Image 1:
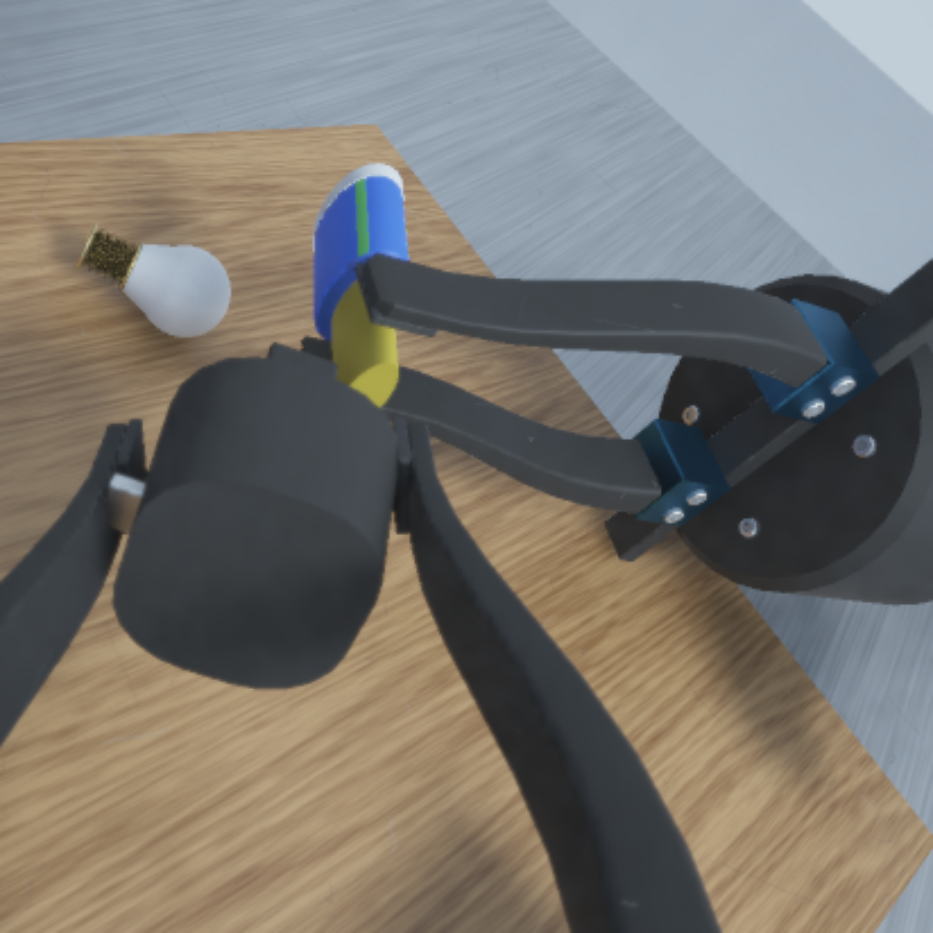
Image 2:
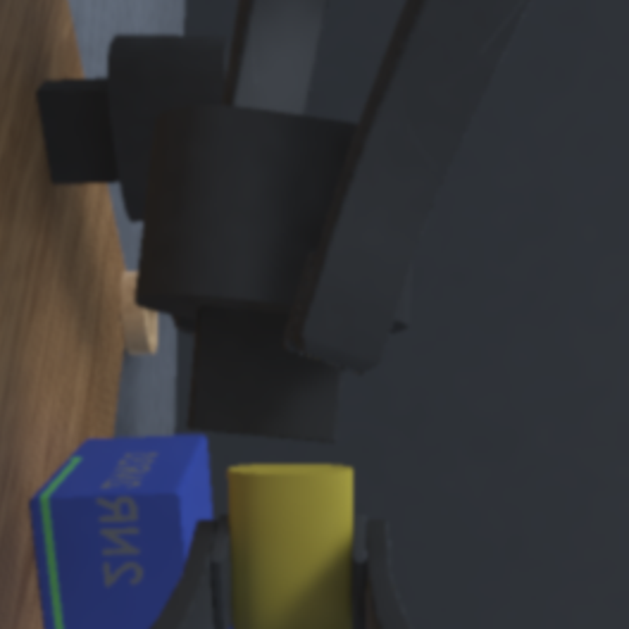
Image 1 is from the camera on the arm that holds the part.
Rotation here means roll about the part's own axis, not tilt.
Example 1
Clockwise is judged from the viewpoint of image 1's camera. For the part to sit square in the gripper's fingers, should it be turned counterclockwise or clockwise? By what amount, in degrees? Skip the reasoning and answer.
20° counterclockwise
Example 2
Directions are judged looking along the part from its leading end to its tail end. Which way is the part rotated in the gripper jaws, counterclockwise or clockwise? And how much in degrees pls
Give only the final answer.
20° counterclockwise
